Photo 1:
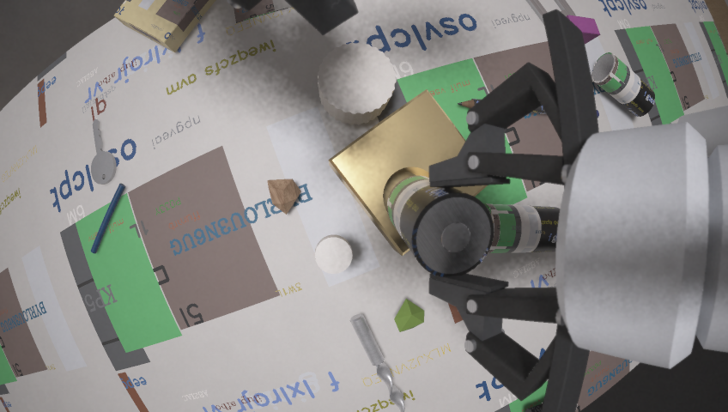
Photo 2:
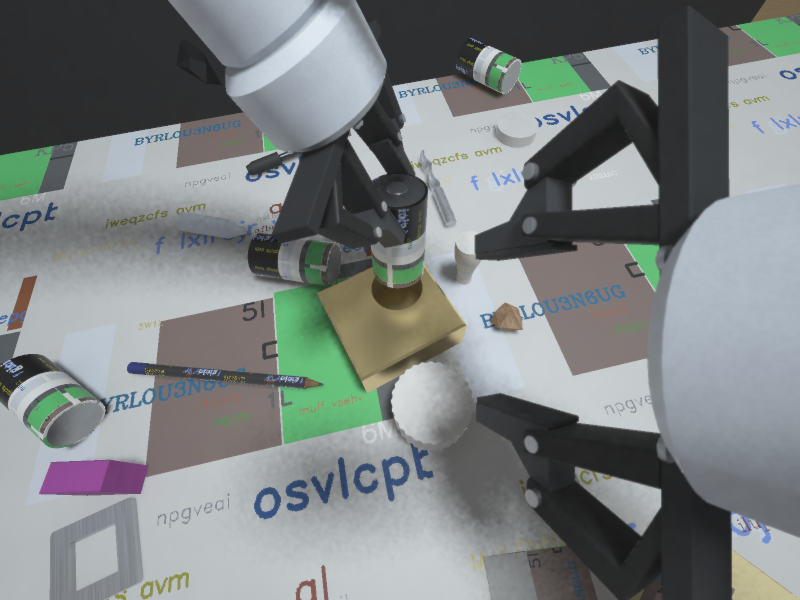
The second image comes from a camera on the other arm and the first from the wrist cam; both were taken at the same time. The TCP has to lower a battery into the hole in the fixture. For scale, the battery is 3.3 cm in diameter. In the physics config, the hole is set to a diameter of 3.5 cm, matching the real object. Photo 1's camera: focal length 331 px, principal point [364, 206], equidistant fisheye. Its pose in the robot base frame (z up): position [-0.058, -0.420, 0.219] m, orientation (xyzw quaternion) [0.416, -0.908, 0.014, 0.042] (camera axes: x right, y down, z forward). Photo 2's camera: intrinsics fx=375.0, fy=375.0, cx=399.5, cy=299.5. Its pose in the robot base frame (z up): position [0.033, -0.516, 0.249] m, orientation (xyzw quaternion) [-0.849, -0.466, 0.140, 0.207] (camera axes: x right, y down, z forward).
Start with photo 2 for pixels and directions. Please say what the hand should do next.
Tilt the battery's rear end 3° left and 10° closer to the camera, pivoting on its leading end. Move the battery 2.2 mm left and 4.8 mm closer to the camera. Then slide it straight in.
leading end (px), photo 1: [416, 205]
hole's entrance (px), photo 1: [412, 196]
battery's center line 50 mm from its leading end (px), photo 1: [445, 229]
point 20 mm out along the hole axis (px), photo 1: [421, 195]
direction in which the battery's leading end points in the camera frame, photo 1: [-0.08, -0.19, 0.98]
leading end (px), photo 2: [398, 269]
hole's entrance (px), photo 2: [396, 287]
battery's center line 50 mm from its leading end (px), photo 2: [397, 206]
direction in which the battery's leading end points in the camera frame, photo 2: [0.01, 0.63, 0.78]
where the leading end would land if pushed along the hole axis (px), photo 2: [399, 281]
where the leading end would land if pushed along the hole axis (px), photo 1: [410, 205]
